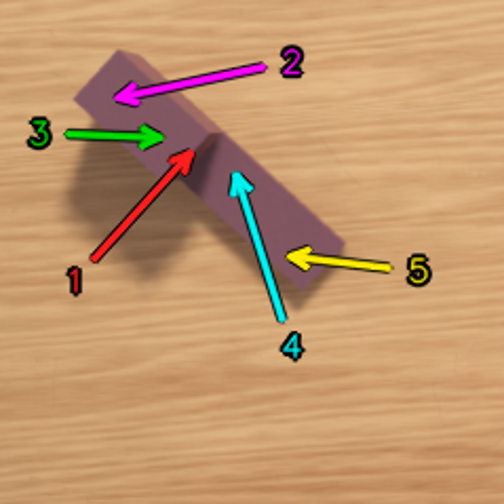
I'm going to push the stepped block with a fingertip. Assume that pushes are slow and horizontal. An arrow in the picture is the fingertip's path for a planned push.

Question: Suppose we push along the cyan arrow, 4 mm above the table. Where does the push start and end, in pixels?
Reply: From (282, 319) to (236, 175)

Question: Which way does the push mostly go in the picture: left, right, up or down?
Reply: up

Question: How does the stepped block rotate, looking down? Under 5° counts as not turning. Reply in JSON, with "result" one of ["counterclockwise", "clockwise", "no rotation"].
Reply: {"result": "counterclockwise"}
